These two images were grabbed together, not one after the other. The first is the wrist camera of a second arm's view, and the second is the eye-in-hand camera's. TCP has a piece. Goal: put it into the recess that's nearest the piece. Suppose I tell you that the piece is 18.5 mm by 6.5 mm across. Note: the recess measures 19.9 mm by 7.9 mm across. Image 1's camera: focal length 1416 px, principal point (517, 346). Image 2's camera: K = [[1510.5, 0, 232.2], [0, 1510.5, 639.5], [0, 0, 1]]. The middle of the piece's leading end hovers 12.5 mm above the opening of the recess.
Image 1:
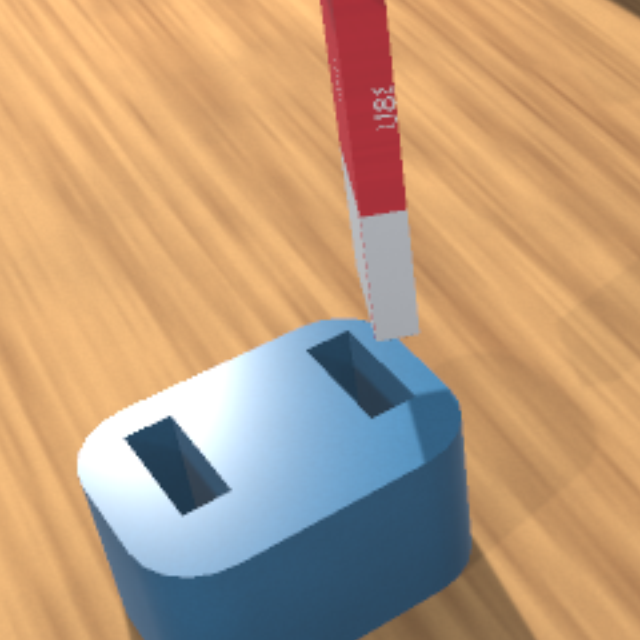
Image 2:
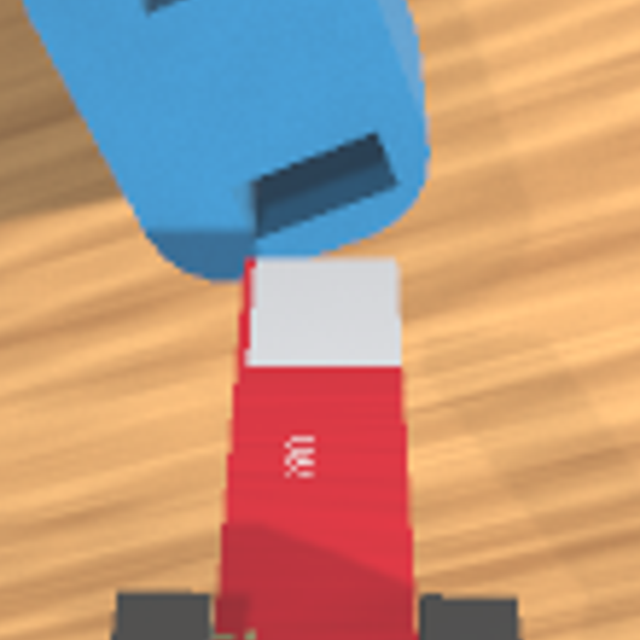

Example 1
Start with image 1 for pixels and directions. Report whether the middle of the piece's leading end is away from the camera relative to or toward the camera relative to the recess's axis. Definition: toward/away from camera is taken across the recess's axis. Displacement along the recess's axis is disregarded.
away

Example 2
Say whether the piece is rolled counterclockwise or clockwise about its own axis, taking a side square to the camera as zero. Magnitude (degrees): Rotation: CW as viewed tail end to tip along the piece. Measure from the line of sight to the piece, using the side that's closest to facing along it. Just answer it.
counterclockwise, 6 deg

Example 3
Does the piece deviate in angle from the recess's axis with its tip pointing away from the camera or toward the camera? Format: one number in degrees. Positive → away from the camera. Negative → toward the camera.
0

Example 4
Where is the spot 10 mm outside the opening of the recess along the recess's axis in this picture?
(352, 324)

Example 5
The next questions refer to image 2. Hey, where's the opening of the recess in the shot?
(313, 187)

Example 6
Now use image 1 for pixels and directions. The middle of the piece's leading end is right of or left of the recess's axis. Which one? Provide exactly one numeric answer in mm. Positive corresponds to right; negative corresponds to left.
5.7

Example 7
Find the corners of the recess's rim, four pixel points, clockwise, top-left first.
(305, 350), (348, 330), (415, 396), (371, 419)

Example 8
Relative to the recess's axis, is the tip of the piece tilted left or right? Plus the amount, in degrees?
0 deg

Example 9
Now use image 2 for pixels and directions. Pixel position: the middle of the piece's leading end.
(320, 280)

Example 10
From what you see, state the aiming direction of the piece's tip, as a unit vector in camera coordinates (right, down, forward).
[0.05, -0.70, 0.71]

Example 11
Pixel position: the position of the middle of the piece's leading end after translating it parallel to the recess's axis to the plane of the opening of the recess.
(320, 228)

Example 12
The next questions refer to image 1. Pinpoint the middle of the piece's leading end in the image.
(387, 301)

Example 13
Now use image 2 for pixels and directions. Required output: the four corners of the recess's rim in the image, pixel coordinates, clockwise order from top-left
(229, 188), (377, 131), (399, 186), (254, 240)

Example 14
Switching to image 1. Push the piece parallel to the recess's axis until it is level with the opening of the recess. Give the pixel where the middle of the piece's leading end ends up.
(394, 362)

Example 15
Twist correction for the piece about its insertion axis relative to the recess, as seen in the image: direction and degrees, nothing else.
counterclockwise 22°

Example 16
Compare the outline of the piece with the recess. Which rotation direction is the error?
Clockwise

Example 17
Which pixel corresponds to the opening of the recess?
(359, 372)

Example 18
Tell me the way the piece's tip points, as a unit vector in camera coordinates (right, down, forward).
[0.03, 0.75, 0.67]

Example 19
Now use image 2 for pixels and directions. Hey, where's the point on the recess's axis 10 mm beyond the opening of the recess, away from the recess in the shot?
(313, 227)

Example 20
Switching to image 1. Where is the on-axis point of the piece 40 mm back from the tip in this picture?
(359, 71)

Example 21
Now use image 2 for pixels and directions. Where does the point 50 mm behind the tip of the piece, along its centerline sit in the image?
(316, 547)

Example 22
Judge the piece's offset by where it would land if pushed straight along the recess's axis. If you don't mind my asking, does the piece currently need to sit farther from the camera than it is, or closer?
closer

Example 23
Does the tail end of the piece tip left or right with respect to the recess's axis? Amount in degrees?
0 deg
